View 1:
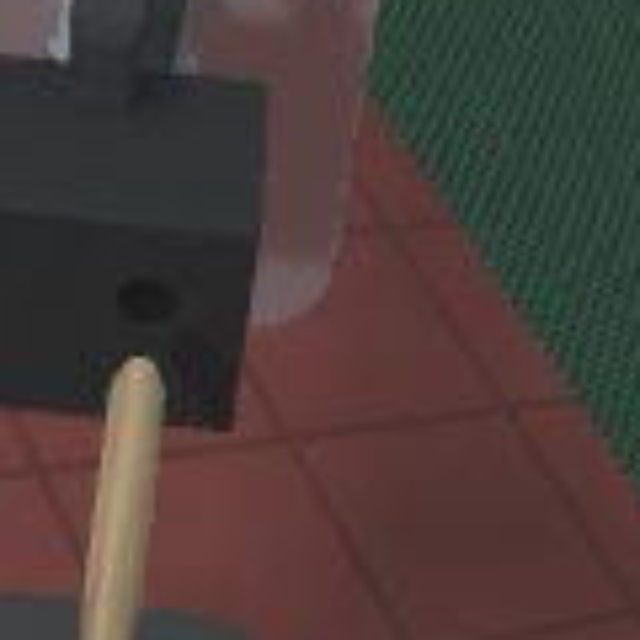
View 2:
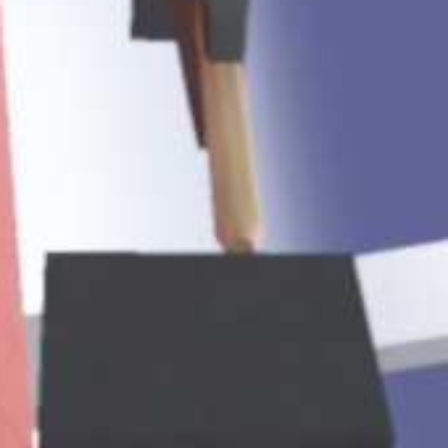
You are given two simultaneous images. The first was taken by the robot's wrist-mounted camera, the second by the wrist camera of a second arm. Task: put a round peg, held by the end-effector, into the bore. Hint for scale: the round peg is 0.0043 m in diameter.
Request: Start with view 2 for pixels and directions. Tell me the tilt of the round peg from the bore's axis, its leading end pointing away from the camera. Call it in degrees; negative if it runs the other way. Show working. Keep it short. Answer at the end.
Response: Leading end at [239, 249]
20 mm back along its center line: [226, 118]
If it were straight, that would be at [222, 117]
The difference has a component of 2.1 px away from the camera
At about 8.47 px/mm, that's 2.1 / 8.47 = 0.2 mm
Its back end leans asin(0.2 / 20) = 1° that way, so its leading end points towards the camera
Final answer: -1
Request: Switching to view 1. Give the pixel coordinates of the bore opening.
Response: [147, 303]
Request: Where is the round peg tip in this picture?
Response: [140, 369]
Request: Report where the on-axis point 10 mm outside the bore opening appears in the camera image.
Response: [138, 386]
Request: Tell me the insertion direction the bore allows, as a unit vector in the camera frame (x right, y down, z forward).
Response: [0.07, -0.58, 0.81]
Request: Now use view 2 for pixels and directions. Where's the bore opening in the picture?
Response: [228, 328]
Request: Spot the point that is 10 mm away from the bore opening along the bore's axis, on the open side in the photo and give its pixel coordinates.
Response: [219, 248]
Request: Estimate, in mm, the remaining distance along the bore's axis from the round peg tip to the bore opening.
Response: 9.9 mm
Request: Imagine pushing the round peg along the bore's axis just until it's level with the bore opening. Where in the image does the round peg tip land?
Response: [250, 329]
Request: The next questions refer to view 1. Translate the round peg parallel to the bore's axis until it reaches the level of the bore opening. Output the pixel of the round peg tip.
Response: [148, 287]
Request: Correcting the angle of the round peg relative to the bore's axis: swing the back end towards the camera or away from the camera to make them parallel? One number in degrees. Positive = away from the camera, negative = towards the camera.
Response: 1
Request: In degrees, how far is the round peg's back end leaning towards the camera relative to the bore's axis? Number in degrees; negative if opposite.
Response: 1
